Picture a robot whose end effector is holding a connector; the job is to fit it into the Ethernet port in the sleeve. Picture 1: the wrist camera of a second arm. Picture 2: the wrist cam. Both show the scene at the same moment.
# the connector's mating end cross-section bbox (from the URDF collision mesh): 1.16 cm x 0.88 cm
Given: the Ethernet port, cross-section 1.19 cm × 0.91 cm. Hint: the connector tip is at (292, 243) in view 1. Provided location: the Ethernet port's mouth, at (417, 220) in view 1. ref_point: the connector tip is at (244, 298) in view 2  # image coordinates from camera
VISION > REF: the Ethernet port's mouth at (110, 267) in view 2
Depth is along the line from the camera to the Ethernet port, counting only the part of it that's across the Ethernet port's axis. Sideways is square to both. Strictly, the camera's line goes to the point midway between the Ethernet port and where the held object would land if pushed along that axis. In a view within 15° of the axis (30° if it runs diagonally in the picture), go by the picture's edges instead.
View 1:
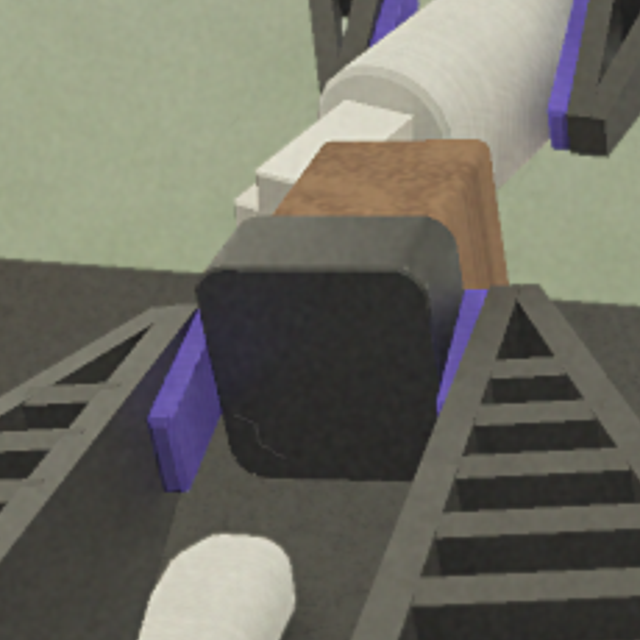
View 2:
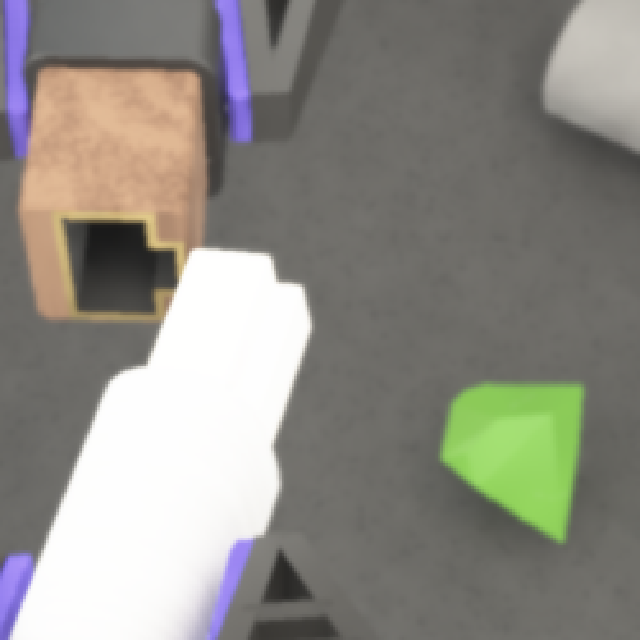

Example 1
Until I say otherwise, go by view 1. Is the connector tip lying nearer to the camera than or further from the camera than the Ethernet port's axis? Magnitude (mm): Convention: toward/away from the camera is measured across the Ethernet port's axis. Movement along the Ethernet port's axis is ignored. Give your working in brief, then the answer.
View 1: tip at (292, 243), Ethernet port at (417, 220)
View 2: tip at (244, 298), Ethernet port at (110, 267)
Let g be the gap along the axis, d the offset away from view 1's camera, and s the offset to the right in view 1
s ≈ -7.4 mm
In view 1 it looks -6.7 mm out along the axis: 0.53 g - 0.85 d - 0.04 s = -6.7
In view 2 it looks 1.1 mm out along the axis: 0.75 g + 0.45 d + 0.48 s = 1.1
Solving: g = 0.9 mm, d = 8.8 mm
So: further, 8.8 mm
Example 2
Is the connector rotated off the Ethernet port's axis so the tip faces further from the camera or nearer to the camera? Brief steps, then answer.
Tip at (292, 243)
30 mm back along its center line: (460, 99)
If it were straight, that would be at (394, 94)
The difference has a component of 35.8 px nearer to the camera
At about 9.41 px/mm, that's 35.8 / 9.41 = 3.8 mm
Its rear end leans asin(3.8 / 30) = 7° that way, so its tip points further from the camera
So: further
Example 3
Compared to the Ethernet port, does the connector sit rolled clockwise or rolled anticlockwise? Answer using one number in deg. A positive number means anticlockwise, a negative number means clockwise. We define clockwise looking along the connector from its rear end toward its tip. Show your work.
Across its tip, its midline runs from (246, 230) to (339, 255)
Matched to the Ethernet port, that would run from (247, 238) to (338, 248)
So it's rolled about 9° anticlockwise
So: 9
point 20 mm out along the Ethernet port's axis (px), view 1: (478, 116)
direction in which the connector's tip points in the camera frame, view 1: [-0.41, 0.47, -0.78]
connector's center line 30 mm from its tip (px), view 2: (141, 588)
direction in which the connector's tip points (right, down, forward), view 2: [0.23, -0.83, 0.51]
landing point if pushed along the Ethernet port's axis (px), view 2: (245, 290)
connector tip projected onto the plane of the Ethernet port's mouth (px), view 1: (288, 248)
